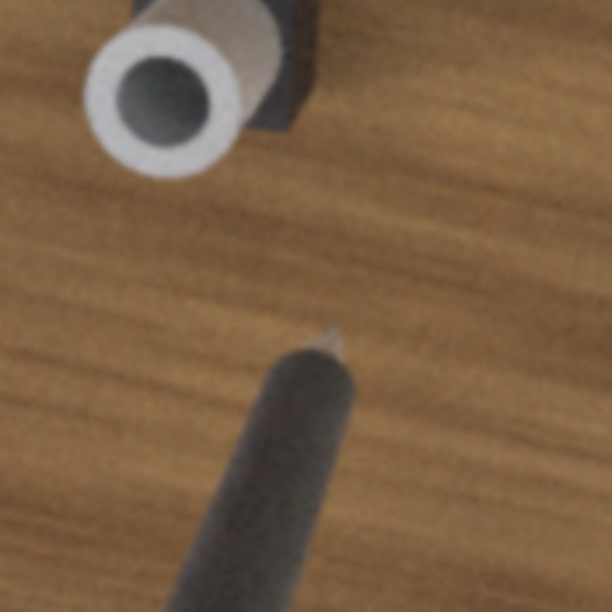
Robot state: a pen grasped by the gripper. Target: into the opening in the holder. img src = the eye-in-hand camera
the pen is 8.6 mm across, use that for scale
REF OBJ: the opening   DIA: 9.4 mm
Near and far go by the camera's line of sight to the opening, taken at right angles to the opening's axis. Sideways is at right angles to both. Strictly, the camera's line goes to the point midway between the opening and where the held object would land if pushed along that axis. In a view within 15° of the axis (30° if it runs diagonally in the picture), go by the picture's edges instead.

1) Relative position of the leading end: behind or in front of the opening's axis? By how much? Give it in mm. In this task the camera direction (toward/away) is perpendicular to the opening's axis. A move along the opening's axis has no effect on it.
behind, 11 mm
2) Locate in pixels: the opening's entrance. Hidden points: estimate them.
(163, 102)
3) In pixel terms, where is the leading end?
(333, 327)
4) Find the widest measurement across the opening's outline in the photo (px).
98 px
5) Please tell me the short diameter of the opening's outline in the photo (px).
90 px
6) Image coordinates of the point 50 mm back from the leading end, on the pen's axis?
(255, 536)
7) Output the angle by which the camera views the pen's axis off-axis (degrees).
21 degrees
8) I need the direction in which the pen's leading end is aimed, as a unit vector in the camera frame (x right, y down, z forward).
[0.00, -0.35, 0.94]
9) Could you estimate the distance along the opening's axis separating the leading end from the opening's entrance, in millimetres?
3 mm
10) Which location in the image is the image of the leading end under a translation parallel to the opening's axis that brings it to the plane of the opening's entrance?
(337, 319)
